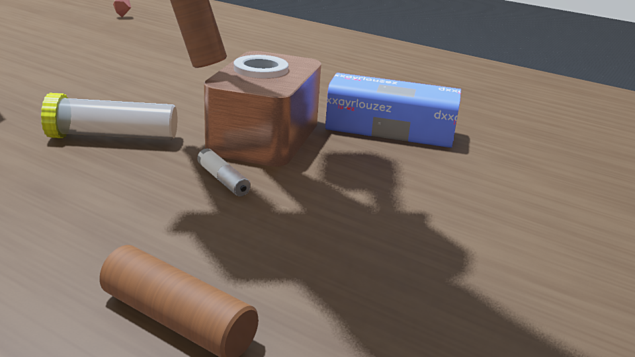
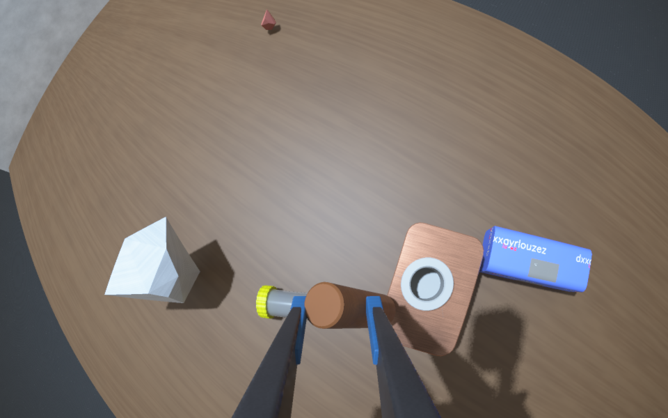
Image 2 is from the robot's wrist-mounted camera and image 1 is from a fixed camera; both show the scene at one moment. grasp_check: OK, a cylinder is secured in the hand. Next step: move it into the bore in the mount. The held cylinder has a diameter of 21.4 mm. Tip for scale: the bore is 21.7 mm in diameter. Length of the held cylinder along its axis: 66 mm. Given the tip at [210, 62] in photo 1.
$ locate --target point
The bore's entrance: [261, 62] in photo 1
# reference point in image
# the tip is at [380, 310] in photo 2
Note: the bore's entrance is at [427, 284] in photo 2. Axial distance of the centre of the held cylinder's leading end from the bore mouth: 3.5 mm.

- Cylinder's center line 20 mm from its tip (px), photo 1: [199, 30]
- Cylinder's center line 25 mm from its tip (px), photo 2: [362, 309]
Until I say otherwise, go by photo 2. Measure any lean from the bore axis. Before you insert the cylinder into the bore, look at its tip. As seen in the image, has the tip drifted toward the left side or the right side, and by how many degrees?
The right side, 19 degrees
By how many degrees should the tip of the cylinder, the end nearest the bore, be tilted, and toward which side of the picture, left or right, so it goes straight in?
19° to the left
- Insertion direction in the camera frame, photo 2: [0.23, 0.21, 0.95]
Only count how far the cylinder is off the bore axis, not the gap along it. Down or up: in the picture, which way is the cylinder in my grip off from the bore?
down
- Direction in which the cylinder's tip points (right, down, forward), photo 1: [0.27, 0.91, 0.33]
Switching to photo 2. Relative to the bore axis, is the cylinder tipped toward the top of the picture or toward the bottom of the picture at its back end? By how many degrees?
8° up
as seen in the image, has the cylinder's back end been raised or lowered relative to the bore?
it's been raised.
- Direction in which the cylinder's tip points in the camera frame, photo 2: [0.52, 0.32, 0.79]
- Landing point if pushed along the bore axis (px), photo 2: [380, 310]
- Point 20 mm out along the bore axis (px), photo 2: [429, 284]
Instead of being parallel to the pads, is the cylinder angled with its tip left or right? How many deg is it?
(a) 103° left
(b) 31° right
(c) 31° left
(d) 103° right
b
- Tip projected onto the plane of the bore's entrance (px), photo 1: [210, 68]
